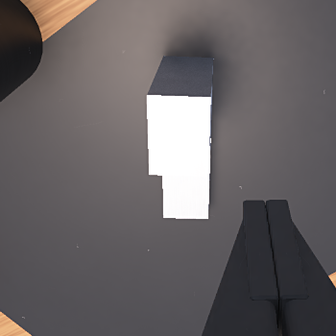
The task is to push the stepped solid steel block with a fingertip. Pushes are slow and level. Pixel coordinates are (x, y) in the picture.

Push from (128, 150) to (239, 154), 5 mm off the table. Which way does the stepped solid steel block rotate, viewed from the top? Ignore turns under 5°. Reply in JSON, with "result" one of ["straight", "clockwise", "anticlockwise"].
{"result": "anticlockwise"}
